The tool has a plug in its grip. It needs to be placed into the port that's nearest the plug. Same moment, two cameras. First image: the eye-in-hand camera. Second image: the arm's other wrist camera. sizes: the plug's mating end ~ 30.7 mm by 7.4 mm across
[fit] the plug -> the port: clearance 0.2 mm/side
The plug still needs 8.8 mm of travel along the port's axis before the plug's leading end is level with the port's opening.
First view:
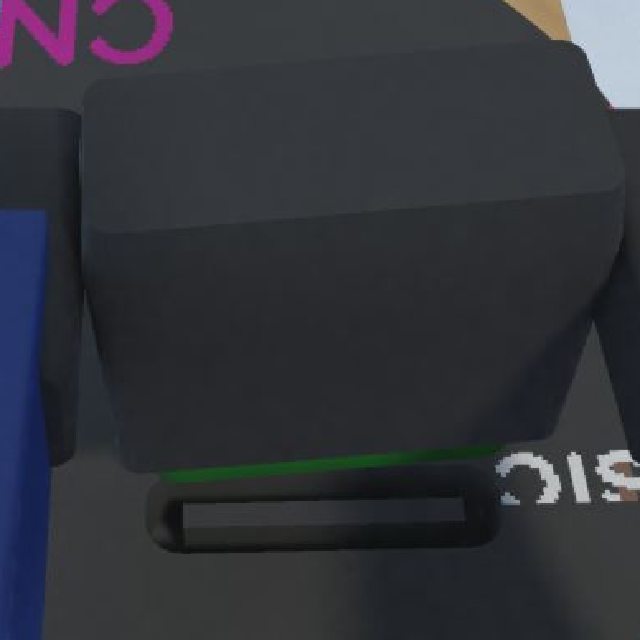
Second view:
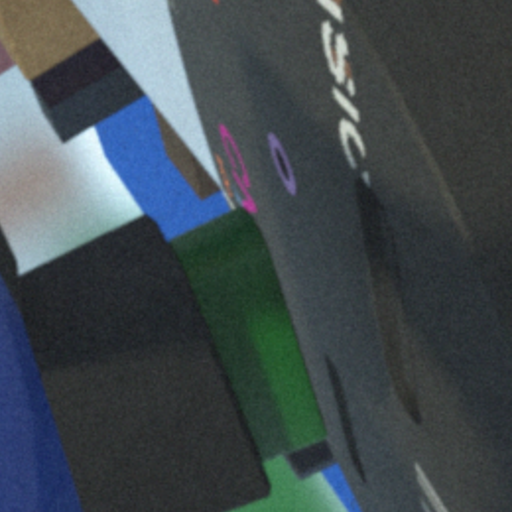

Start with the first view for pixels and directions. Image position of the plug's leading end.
(326, 430)
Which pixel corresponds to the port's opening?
(323, 508)
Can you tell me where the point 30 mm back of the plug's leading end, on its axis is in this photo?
(339, 216)
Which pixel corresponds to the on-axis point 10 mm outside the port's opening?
(327, 452)
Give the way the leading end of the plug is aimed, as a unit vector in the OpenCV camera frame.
[0.06, 0.61, 0.79]
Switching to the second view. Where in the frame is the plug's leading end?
(288, 330)
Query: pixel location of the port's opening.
(390, 313)
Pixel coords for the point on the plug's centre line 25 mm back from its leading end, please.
(63, 426)
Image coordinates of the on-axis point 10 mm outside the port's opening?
(286, 353)
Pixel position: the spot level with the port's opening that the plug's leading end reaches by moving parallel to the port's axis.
(377, 295)
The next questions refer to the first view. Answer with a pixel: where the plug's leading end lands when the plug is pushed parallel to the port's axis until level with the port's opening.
(322, 480)
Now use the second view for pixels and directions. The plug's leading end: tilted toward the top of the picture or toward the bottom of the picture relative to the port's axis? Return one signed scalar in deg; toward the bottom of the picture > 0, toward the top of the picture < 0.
-1.7
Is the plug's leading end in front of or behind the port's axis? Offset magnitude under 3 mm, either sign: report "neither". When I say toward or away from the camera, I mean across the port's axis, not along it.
neither
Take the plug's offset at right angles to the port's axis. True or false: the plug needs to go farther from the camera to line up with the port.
False
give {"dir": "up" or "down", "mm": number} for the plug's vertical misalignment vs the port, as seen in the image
{"dir": "up", "mm": 2.1}
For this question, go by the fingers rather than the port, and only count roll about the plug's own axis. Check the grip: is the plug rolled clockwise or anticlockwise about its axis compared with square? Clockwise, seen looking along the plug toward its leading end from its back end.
Anticlockwise
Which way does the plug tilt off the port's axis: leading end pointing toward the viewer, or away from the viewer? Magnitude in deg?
Away, 0.8 degrees
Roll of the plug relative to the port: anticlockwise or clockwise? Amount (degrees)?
Anticlockwise, 3.4 degrees
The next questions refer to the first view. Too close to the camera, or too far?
Too far.
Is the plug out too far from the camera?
Yes
